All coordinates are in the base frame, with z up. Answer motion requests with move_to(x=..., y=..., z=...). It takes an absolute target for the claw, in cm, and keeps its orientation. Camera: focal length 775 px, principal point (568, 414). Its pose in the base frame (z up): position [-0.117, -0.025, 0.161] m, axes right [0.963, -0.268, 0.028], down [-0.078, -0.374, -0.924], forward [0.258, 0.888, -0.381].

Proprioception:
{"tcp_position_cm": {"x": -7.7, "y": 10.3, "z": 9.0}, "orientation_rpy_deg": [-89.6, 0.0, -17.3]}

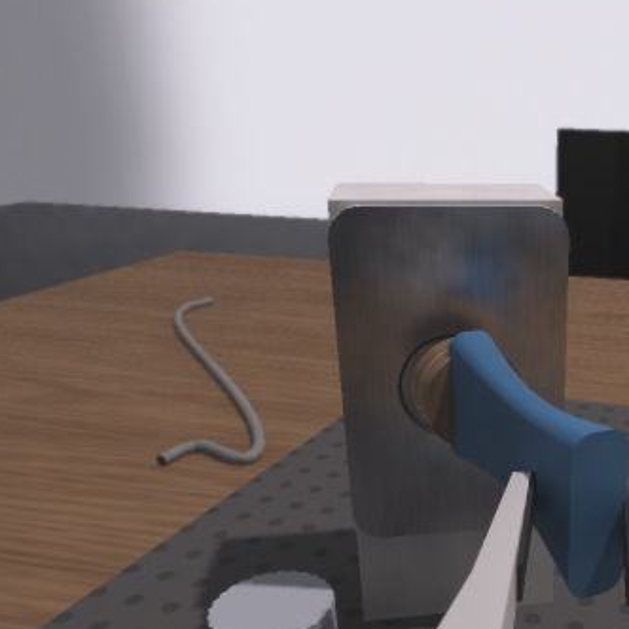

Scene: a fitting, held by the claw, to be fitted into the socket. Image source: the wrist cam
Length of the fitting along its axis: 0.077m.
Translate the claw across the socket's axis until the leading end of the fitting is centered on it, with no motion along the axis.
move_to(x=-7.7, y=10.3, z=8.4)
